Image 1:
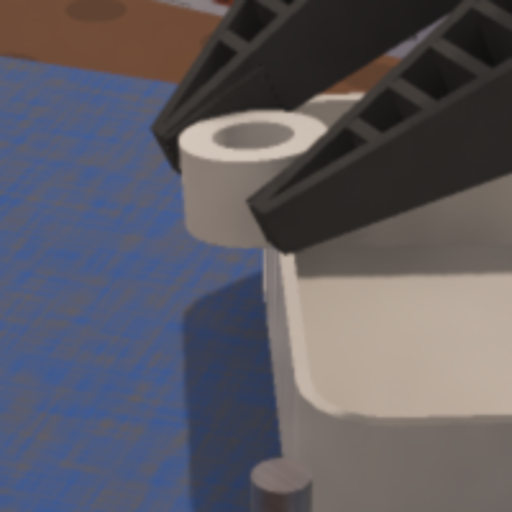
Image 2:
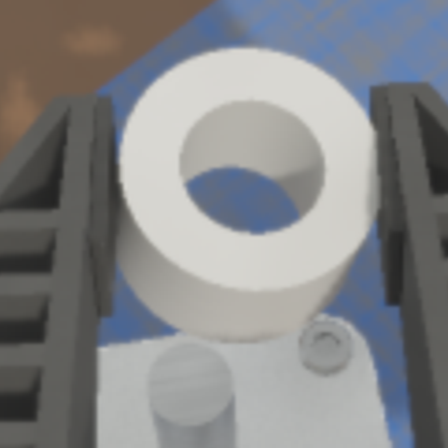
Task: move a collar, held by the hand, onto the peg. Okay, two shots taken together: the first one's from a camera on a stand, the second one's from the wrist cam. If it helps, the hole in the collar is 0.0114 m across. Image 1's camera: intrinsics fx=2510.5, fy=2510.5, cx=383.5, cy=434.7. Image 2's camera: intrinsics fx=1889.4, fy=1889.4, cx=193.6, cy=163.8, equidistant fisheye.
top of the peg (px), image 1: (281, 475)
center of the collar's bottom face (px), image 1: (259, 222)
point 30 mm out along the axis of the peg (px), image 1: (282, 297)
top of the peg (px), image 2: (190, 384)
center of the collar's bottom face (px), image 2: (233, 229)
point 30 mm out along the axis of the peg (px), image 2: (175, 279)
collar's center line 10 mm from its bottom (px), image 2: (248, 180)
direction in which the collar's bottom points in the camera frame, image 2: [-0.10, 0.41, 0.91]
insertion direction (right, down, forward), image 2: [0.04, 0.42, 0.91]
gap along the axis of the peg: 39.8 mm
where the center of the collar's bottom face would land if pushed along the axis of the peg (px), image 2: (241, 377)
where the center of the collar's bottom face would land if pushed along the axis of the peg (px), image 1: (259, 459)
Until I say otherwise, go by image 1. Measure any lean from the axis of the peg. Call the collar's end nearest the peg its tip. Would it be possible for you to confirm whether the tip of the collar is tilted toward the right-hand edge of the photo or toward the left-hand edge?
It is tilted toward the right-hand edge.
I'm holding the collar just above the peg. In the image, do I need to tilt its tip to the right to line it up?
No
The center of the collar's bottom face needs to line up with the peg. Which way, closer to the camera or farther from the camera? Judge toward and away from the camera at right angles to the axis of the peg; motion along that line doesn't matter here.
closer
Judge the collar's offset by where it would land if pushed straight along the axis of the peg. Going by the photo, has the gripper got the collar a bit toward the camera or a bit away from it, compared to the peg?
A bit away from the camera, 4.2 mm.
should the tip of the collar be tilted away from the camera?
yes
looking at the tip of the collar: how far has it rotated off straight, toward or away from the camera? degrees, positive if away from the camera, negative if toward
-7°
